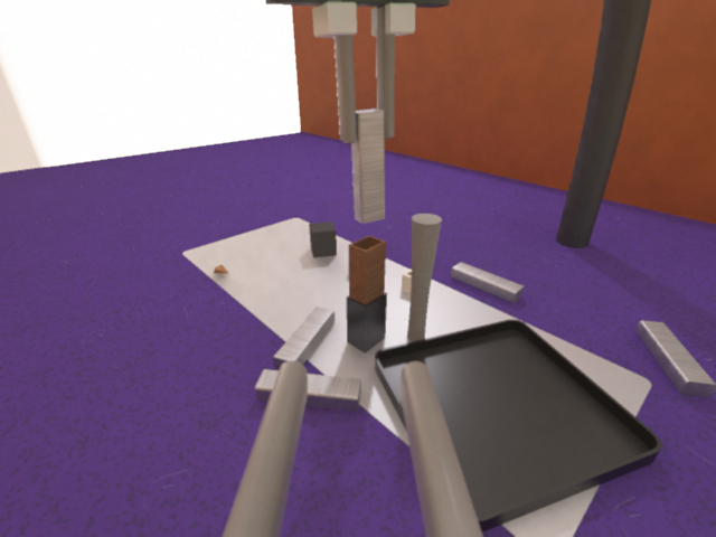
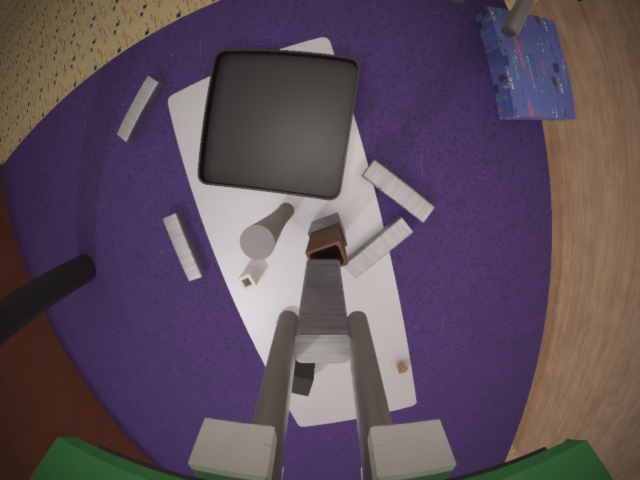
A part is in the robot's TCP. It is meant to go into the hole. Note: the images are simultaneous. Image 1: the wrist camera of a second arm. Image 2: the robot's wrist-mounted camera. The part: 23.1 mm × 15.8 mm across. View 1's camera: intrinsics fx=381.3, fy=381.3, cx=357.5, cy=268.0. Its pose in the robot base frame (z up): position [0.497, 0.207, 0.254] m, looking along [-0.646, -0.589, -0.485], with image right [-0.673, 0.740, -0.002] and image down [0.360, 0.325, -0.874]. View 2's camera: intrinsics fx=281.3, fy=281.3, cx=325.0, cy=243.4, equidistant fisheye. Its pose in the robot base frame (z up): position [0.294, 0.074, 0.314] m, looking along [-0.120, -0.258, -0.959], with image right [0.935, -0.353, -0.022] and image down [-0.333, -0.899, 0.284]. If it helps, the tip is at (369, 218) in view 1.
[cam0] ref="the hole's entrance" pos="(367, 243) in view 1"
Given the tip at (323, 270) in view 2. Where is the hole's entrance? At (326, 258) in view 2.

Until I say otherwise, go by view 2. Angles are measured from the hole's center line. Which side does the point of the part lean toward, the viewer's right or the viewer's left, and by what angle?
The viewer's left, 2°

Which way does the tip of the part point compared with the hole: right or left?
Left
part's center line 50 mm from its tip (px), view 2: (322, 307)
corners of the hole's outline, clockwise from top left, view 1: (351, 244), (369, 236), (383, 241), (365, 250)
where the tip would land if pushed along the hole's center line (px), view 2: (323, 259)
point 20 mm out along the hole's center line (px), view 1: (367, 222)

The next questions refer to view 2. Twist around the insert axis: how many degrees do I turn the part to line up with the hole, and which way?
21°, counterclockwise
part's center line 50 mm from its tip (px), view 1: (368, 159)
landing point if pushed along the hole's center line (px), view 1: (369, 242)

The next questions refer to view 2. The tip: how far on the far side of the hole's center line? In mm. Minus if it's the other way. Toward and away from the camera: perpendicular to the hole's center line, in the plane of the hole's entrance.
0

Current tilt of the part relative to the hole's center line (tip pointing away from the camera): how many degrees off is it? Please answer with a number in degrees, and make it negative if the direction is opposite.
-1
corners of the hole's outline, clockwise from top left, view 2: (308, 254), (337, 243), (344, 263), (316, 273)
